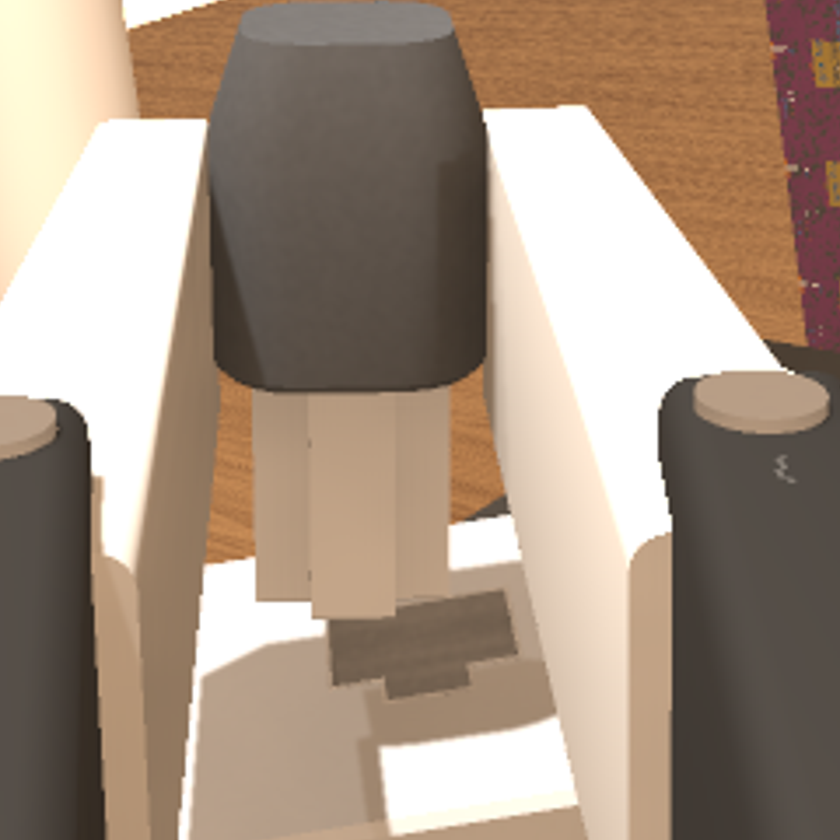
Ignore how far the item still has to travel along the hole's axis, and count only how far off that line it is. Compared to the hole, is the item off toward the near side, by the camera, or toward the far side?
Toward the near side, 3.7 mm.
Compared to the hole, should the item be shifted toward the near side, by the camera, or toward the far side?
Toward the far side, 3.7 mm.
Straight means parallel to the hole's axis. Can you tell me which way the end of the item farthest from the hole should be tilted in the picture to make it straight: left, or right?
Left
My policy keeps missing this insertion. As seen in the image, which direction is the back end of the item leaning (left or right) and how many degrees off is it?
Right, 9 degrees
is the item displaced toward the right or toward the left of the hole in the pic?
toward the left
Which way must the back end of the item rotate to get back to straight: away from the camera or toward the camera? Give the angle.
Toward the camera, 7°
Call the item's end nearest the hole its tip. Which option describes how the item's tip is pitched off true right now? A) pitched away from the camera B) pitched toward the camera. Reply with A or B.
B
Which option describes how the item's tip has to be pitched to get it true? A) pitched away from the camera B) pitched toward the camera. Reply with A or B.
A
